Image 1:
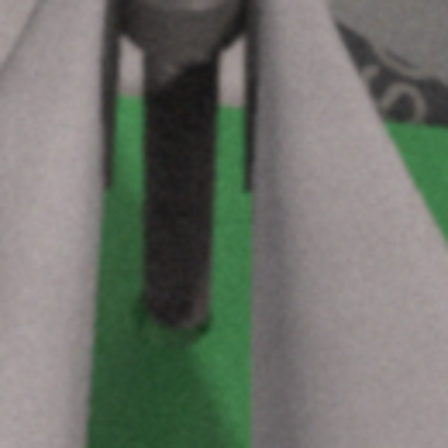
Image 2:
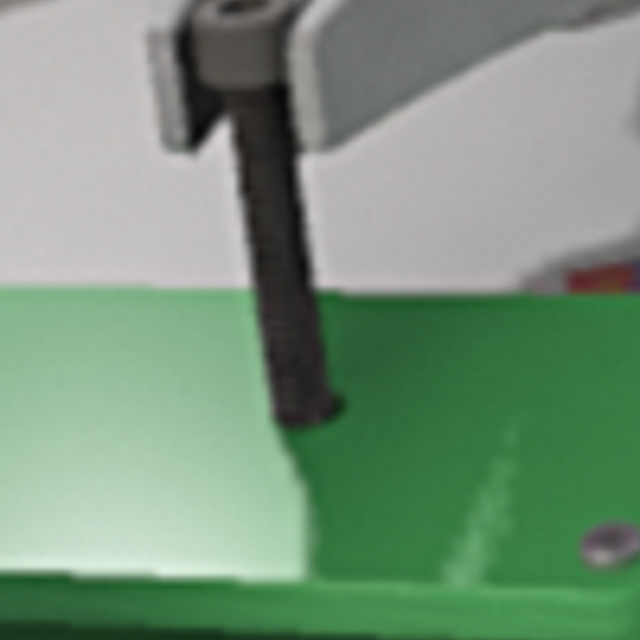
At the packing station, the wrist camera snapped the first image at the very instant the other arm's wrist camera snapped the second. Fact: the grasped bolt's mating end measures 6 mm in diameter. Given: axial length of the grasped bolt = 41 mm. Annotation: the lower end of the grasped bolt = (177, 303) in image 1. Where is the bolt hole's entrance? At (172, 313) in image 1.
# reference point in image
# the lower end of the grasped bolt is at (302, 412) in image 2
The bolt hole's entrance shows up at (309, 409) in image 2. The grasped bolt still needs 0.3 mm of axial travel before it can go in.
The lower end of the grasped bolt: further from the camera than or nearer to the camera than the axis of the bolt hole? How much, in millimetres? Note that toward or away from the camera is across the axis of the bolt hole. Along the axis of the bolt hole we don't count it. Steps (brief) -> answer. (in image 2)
Image 2: tip at (302, 412), bolt hole at (309, 409)
Image 1: tip at (177, 303), bolt hole at (172, 313)
Let g be the gap along the axis, d the offset away from image 2's camera, and s the offset to the right in image 2
s ≈ -0.7 mm
In image 2 it looks -0.1 mm out along the axis: 0.86 g + 0.51 d = -0.1
In image 1 it looks 0.9 mm out along the axis: 0.61 g - 0.72 d - 0.34 s = 0.9
Solving: g = 0.3 mm, d = -0.7 mm
So: Nearer, 0.7 mm
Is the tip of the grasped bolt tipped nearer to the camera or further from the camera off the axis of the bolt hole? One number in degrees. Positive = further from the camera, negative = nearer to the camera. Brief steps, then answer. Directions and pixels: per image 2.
If it were straight, the grasped bolt would be seen about 60° from end-on
It's seen about 61° from end-on
Its top leans 61 - 60 = 1° further from the camera, so its tip points nearer to the camera
So: -1
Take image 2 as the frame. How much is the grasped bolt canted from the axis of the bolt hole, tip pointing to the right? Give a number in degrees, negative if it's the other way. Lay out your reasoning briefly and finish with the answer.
Tip at (302, 412)
30 mm back along its center line: (260, 116)
If it were straight, that would be at (244, 122)
The difference has a component of 16.5 px to the right
At about 11.59 px/mm, that's 16.5 / 11.59 = 1.4 mm
Its top leans asin(1.4 / 30) = 3° that way, so its tip points to the left
So: -3
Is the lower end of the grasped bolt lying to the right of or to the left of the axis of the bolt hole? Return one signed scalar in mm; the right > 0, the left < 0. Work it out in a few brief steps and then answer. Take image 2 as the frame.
Tip at (302, 412), bolt hole at (309, 409)
Gap along the axis ≈ 0.3 mm
Pushed straight in, it lands at (302, 415)
Its miss has a component of 7.9 px to the left
Scale that way ≈ 11.17 px/mm
Offset = 7.9 / 11.17 = 0.7 mm
So: -0.7
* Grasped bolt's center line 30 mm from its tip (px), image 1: (181, 63)
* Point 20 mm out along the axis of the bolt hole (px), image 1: (184, 156)
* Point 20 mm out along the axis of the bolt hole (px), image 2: (271, 219)
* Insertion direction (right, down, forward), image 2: [0.10, 0.93, 0.37]
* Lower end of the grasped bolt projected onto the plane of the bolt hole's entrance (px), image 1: (176, 305)
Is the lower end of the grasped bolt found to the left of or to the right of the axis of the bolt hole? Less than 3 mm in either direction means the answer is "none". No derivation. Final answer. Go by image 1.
none
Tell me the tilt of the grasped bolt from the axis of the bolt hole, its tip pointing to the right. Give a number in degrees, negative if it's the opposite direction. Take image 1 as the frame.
2
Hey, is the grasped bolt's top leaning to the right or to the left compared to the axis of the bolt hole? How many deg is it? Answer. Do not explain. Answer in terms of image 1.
Left, 2°
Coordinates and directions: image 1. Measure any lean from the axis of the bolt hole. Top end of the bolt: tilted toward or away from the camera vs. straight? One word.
toward
